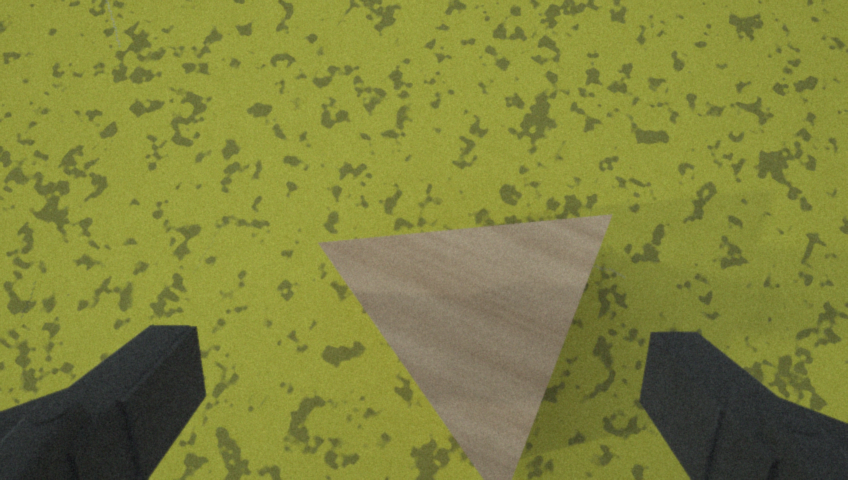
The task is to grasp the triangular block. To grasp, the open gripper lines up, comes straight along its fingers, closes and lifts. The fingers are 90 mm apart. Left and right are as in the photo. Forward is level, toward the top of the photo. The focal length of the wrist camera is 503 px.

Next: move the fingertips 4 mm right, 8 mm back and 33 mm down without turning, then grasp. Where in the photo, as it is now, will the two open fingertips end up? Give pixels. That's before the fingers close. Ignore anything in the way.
[270, 387] and [609, 392]

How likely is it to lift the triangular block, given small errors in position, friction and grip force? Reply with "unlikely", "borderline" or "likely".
borderline

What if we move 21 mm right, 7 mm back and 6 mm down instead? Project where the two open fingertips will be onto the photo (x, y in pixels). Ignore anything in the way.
[311, 395] and [735, 401]
